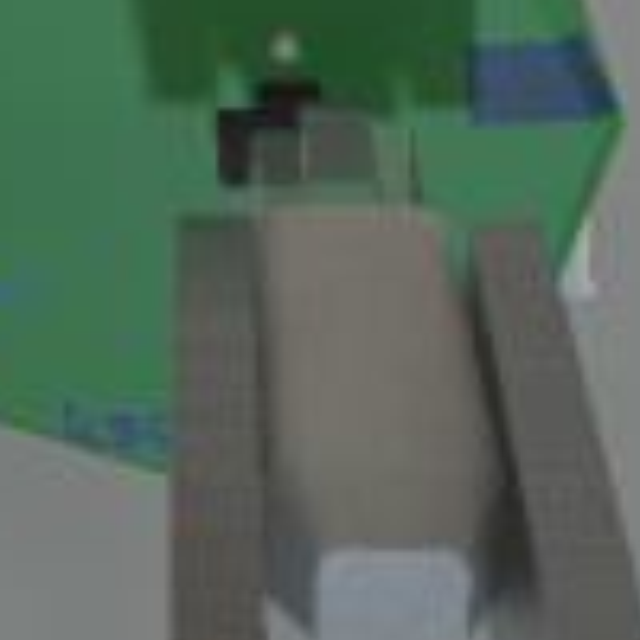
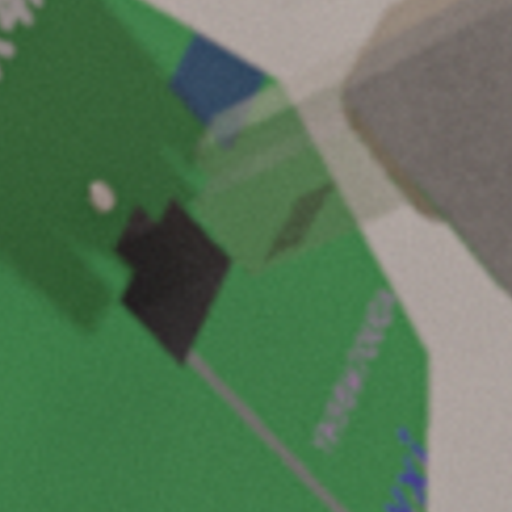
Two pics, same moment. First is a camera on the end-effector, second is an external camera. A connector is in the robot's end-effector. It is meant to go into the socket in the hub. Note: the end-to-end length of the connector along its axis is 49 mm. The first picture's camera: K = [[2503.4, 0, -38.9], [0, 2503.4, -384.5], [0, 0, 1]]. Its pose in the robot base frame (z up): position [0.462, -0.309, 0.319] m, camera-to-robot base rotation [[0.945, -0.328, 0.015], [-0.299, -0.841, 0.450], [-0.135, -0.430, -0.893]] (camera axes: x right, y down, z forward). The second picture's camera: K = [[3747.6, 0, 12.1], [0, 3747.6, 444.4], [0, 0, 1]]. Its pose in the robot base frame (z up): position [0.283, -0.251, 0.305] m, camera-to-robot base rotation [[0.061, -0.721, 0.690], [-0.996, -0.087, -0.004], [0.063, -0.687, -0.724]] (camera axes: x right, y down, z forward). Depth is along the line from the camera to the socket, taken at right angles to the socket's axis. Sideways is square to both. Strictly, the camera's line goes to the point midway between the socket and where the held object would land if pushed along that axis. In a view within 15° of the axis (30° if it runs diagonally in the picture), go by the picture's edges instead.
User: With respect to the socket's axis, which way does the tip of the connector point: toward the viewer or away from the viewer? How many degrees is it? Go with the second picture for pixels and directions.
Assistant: Toward, 2 degrees
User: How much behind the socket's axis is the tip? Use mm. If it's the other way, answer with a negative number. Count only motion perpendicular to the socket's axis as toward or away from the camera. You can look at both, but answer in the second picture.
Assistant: 1.7
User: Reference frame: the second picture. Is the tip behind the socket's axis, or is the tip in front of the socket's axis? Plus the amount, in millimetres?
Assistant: Behind, 1.7 mm
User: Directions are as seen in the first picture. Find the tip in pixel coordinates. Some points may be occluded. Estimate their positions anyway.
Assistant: [331, 168]
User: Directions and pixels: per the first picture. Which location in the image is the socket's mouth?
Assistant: [292, 145]
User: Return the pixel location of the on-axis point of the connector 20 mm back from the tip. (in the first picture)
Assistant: [352, 318]
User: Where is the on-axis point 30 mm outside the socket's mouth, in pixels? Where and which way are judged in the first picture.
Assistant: [308, 355]
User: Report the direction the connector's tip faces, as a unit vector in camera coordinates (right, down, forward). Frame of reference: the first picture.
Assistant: [0.07, -0.30, 0.95]
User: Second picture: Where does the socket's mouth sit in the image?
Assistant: [177, 280]
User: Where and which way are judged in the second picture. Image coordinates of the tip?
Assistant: [248, 195]
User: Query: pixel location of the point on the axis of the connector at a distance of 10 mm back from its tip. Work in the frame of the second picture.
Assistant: [356, 143]
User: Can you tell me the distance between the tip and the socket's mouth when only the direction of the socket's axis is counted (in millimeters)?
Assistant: 7.8 mm
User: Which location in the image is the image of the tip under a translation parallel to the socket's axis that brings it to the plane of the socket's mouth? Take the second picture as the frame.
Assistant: [171, 236]
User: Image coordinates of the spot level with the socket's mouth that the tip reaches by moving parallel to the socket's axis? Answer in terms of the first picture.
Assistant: [326, 120]
